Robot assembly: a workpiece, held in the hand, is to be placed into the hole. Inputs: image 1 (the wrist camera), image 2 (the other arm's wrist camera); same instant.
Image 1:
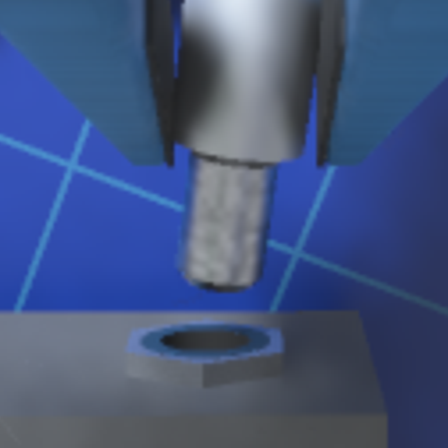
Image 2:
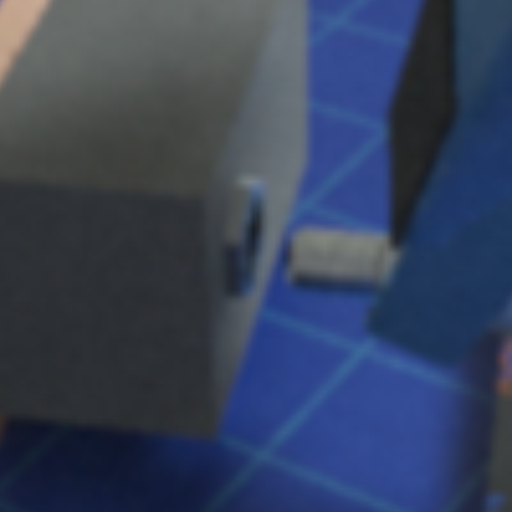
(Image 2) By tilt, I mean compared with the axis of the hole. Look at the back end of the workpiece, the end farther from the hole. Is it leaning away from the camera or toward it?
Toward it
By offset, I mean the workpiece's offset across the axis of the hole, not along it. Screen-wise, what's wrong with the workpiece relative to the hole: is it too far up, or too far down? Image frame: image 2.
It's too far down on the screen.
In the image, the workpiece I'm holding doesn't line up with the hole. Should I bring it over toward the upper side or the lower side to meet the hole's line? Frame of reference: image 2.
upper
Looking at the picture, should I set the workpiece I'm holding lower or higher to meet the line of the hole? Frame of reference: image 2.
higher
